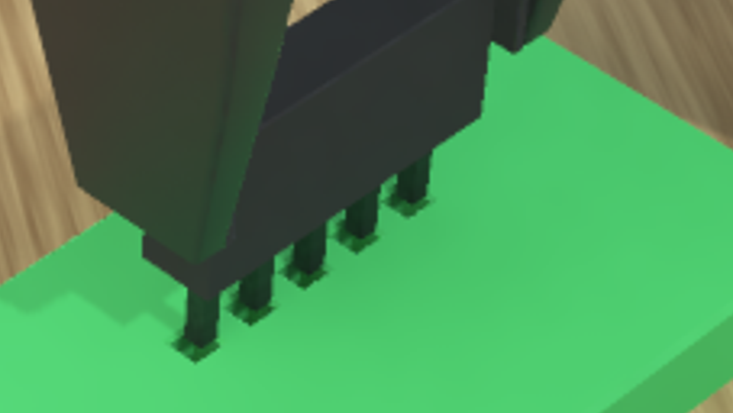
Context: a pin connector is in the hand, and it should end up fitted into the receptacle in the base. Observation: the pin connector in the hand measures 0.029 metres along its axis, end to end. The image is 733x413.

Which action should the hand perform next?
It's lined up and straight, so slide it straight in.
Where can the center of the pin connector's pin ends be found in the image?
x=308, y=264
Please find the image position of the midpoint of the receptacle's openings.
x=302, y=268
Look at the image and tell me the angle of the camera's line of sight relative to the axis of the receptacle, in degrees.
48°
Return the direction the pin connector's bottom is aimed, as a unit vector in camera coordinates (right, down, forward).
[-0.03, 0.70, 0.71]
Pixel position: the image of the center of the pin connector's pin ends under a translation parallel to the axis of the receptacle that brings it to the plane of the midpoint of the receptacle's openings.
x=308, y=266
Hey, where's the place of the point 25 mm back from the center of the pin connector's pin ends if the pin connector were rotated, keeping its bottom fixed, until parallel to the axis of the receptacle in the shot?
x=324, y=76
